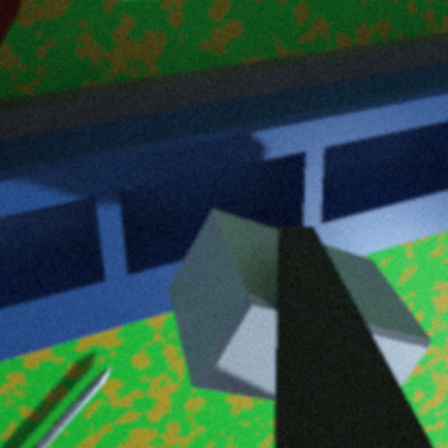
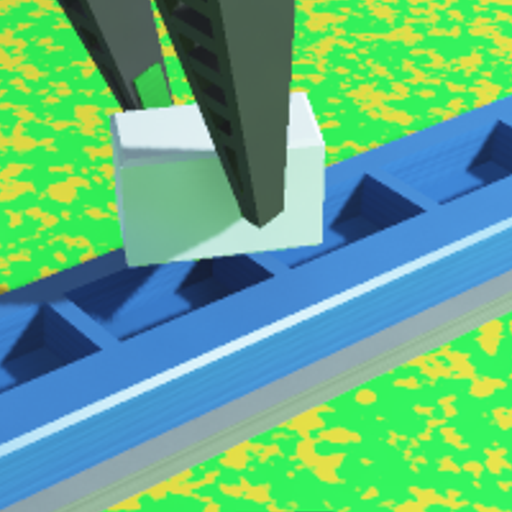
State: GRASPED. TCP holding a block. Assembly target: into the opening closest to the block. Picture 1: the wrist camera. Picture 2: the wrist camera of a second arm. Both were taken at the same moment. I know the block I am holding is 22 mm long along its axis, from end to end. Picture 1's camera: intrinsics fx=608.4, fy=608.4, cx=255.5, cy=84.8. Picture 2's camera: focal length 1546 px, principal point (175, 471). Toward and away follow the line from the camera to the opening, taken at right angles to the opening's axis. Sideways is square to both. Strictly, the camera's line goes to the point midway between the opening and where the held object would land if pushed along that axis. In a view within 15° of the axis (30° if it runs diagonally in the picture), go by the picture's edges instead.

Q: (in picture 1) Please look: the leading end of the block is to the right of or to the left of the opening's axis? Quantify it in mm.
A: right, 2.6 mm
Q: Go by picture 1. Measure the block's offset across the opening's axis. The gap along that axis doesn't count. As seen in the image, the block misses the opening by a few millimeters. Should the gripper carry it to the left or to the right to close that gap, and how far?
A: To the left, 2.6 mm
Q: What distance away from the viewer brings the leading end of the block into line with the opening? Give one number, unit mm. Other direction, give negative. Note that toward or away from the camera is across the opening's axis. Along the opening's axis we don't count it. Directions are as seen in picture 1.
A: -7.9
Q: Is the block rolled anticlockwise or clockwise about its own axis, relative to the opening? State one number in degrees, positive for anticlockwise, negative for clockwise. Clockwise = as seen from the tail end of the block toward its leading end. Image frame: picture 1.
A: -30
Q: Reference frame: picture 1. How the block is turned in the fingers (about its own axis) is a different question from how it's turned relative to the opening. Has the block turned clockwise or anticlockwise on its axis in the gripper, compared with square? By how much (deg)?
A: clockwise, 30 degrees
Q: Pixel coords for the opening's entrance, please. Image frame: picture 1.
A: (219, 211)
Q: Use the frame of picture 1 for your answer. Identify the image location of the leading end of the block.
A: (273, 270)
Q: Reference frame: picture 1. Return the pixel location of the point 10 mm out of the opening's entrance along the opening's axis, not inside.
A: (238, 241)
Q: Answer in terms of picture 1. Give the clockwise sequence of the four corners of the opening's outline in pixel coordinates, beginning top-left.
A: (118, 191), (306, 150), (303, 228), (127, 275)
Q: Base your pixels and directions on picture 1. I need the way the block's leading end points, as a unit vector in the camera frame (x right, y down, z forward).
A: [-0.29, -0.37, 0.88]
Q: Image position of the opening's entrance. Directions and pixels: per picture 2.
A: (170, 284)
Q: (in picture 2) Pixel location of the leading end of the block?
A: (218, 232)
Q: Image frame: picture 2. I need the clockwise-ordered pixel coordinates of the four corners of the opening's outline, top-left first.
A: (61, 293), (215, 232), (275, 276), (120, 342)
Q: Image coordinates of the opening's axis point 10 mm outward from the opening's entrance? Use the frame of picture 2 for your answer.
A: (172, 239)
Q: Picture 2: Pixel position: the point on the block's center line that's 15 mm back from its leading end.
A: (216, 161)
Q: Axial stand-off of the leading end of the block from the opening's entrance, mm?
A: 12.7 mm
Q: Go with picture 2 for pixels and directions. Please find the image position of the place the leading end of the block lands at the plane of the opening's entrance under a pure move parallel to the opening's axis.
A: (214, 289)
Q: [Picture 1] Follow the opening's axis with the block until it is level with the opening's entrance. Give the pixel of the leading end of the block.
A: (247, 230)
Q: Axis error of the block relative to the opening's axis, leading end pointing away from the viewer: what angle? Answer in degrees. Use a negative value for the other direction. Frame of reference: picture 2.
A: 4
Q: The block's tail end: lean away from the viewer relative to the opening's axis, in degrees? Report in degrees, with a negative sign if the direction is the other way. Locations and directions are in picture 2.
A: -4
